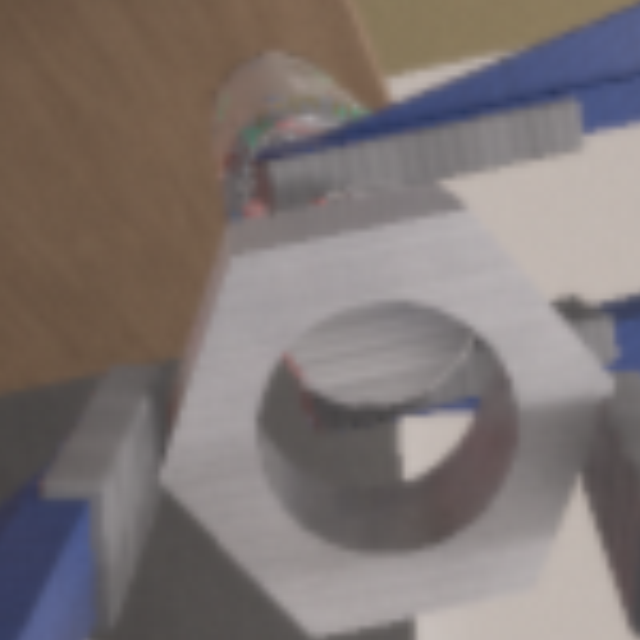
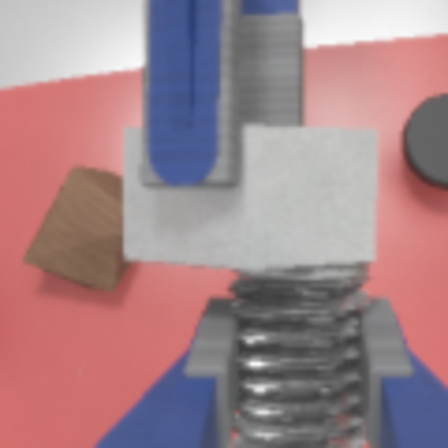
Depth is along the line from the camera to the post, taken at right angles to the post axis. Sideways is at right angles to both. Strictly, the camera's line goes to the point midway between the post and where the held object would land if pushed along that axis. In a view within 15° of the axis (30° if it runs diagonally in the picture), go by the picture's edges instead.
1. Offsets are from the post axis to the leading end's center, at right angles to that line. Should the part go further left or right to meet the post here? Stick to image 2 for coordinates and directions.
right

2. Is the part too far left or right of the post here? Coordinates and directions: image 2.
left

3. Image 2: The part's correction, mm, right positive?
7.6 mm

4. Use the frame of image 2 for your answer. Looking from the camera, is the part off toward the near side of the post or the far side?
Far side

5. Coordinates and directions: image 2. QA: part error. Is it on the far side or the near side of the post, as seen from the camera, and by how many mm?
Far side, 2.7 mm
